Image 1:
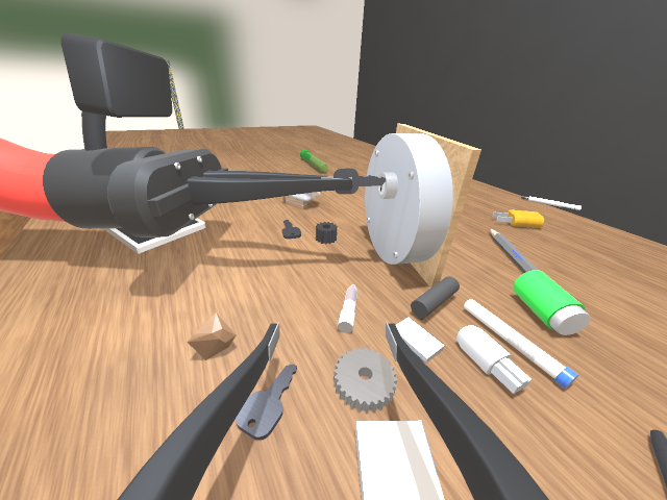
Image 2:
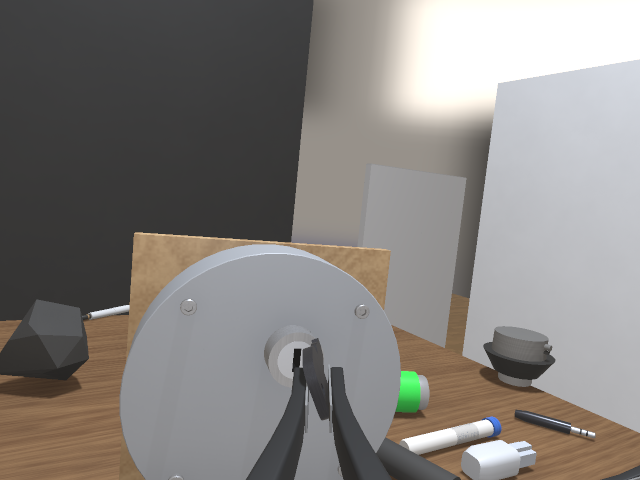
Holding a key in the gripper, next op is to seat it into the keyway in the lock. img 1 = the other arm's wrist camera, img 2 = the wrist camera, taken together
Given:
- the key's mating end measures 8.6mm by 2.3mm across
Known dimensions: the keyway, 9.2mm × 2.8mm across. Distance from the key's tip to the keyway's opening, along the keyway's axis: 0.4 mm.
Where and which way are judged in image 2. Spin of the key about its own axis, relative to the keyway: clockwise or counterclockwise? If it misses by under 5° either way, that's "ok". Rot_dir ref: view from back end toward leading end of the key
counterclockwise
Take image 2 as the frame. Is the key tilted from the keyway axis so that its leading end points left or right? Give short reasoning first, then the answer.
Leading end at (316, 341)
30 mm back along its center line: (317, 379)
If it were straight, that would be at (341, 372)
The difference has a component of 23.4 px left
At about 3.04 px/mm, that's 23.4 / 3.04 = 7.7 mm
Its back end leans asin(7.7 / 30) = 15° that way, so its leading end points right
Final answer: right
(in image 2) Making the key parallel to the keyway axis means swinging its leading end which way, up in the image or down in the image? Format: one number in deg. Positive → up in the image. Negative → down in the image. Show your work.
Leading end at (316, 341)
30 mm back along its center line: (317, 379)
If it were straight, that would be at (341, 372)
The difference has a component of 6.2 px down in the image
At about 3.02 px/mm, that's 6.2 / 3.02 = 2.1 mm
Its back end leans asin(2.1 / 30) = 4° that way, so its leading end points up in the image
Final answer: -4
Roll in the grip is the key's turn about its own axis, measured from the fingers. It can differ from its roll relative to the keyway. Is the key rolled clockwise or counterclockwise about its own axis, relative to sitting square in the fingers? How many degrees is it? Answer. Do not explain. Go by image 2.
counterclockwise, 18°
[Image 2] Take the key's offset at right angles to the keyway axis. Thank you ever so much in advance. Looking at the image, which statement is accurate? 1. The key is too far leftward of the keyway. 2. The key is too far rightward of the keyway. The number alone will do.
2
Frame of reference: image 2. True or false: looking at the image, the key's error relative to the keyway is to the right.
True
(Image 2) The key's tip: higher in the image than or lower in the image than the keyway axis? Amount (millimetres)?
higher, 6.5 mm
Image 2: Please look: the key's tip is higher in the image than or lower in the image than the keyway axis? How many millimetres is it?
higher, 6.5 mm
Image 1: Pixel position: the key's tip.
(385, 179)
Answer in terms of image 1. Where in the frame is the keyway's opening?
(381, 185)
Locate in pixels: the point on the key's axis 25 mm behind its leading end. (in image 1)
(353, 181)
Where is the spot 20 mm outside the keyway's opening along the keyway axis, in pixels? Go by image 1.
(358, 186)
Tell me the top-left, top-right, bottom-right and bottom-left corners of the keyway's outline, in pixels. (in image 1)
(381, 179), (382, 181), (381, 191), (380, 190)
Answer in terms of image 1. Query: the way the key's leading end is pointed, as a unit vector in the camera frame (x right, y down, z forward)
[1.00, -0.03, -0.04]
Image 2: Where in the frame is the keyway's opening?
(296, 360)
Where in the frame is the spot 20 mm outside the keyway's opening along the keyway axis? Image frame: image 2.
(310, 381)
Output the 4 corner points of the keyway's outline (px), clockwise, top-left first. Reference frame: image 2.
(294, 348), (301, 348), (299, 371), (291, 371)
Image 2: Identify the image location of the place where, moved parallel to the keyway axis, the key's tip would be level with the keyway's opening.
(316, 341)
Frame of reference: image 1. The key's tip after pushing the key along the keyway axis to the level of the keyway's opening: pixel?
(386, 179)
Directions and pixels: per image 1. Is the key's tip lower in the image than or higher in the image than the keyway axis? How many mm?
higher, 4.6 mm
